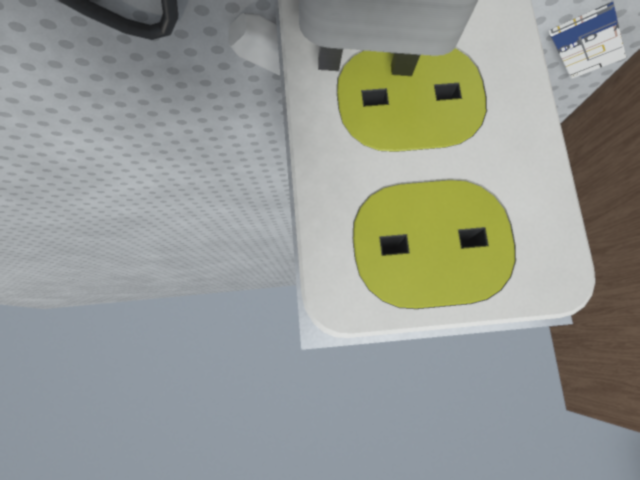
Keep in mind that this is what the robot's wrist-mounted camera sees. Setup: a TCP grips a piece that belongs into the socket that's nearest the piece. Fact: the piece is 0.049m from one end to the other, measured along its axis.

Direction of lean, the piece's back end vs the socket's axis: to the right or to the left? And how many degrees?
3° right

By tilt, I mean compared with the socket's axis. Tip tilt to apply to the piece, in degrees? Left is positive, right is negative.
-3°

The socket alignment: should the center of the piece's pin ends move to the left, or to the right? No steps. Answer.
Right

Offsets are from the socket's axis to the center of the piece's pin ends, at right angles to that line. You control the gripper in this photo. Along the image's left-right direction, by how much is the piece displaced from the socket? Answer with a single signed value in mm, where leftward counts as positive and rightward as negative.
+15.4 mm

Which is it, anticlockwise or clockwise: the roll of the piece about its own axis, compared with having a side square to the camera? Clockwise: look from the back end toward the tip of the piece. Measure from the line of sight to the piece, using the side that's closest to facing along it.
Anticlockwise

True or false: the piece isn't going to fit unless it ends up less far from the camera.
True

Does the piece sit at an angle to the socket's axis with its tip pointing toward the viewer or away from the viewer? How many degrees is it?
10° toward

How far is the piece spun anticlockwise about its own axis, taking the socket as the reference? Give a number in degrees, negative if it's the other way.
-5

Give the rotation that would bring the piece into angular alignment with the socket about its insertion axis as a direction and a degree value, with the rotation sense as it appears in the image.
anticlockwise 5 deg

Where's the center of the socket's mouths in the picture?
(411, 94)

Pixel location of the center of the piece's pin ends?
(364, 69)

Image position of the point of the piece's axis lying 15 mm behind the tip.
(375, 28)

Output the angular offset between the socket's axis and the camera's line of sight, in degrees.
33

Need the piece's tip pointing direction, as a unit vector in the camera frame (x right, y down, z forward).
[-0.10, 0.37, 0.92]

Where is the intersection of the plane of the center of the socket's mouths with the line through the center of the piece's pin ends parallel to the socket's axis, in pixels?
(364, 72)

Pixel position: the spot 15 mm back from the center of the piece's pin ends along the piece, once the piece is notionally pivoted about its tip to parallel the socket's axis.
(370, 35)
